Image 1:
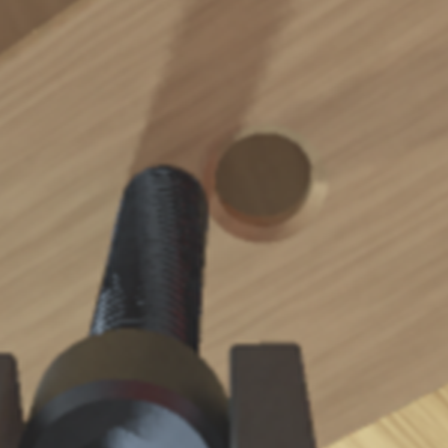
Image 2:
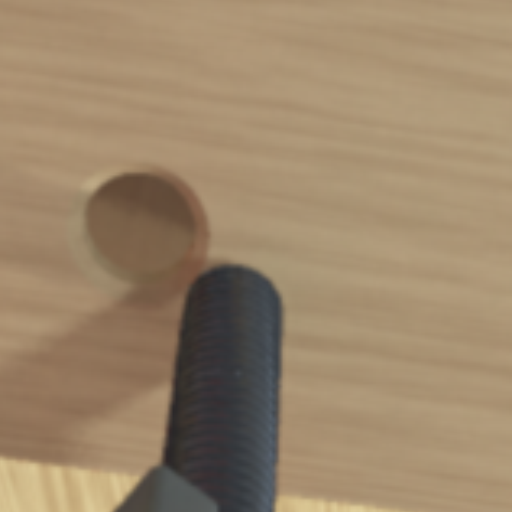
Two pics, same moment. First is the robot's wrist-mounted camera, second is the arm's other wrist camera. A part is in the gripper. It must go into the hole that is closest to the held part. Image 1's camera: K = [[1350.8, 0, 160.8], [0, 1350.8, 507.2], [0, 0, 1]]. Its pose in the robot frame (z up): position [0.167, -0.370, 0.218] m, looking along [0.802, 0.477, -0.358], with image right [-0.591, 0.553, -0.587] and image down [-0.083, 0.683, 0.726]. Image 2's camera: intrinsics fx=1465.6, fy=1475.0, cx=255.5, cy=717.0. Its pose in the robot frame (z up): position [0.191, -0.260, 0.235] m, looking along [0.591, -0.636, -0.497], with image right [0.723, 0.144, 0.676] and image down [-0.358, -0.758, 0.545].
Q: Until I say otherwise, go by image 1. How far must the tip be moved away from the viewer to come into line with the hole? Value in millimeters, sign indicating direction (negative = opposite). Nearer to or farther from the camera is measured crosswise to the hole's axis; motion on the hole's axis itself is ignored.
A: -0.8

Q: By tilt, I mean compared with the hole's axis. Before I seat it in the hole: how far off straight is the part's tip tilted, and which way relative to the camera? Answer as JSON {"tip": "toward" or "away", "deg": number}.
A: {"tip": "away", "deg": 4}

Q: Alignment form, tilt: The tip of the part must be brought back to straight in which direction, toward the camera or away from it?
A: The tip must be brought back 4° toward the camera.

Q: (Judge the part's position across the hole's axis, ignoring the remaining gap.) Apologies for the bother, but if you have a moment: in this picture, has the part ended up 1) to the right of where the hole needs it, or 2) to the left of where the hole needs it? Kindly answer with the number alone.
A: 2

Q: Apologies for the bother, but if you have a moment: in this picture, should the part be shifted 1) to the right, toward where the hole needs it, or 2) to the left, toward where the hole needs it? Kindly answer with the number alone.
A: 1

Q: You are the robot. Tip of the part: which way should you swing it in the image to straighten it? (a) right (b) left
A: b
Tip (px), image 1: [165, 207]
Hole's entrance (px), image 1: [264, 185]
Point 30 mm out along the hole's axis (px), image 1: [279, 311]
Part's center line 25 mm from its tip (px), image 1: [151, 294]
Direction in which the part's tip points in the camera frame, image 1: [0.05, -0.52, 0.85]
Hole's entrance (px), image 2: [138, 235]
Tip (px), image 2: [233, 308]
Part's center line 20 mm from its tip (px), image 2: [223, 424]
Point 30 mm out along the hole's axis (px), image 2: [111, 382]
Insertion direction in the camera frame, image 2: [0.01, -0.64, 0.77]
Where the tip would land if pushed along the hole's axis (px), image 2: [233, 296]
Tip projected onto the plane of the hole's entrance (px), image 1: [165, 197]

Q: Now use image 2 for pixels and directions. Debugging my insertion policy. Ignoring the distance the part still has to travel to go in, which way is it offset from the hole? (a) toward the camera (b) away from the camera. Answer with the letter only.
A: b

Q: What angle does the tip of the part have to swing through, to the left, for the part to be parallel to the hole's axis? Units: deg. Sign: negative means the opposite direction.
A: 1

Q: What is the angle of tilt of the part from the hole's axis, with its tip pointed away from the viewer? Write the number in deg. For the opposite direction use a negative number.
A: -5
